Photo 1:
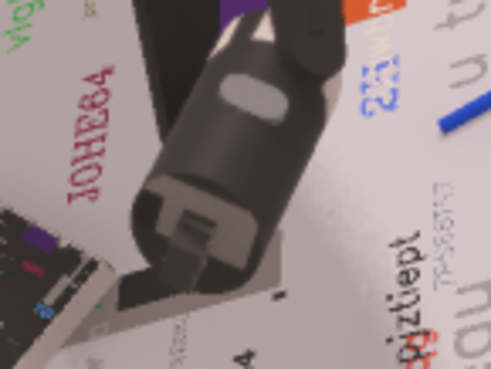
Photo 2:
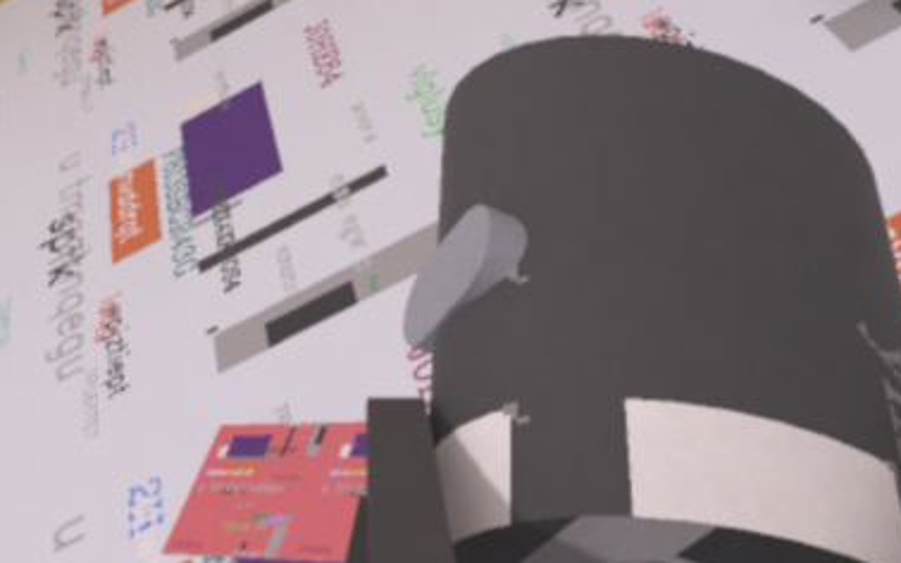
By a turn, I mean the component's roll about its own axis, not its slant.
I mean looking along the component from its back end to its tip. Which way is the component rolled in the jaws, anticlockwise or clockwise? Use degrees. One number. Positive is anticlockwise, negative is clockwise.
-24.7
